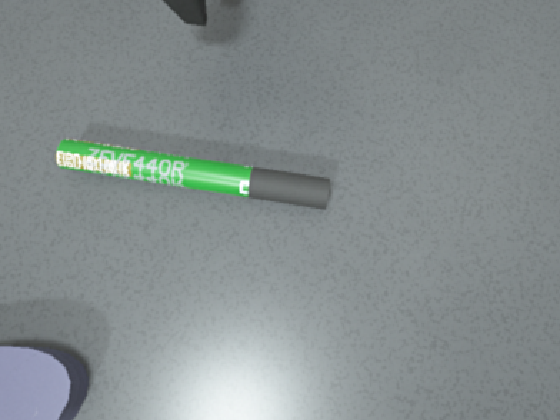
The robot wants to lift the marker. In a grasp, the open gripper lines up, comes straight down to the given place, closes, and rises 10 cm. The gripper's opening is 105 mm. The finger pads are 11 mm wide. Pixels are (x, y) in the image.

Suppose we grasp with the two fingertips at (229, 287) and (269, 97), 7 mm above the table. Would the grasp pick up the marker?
Yes
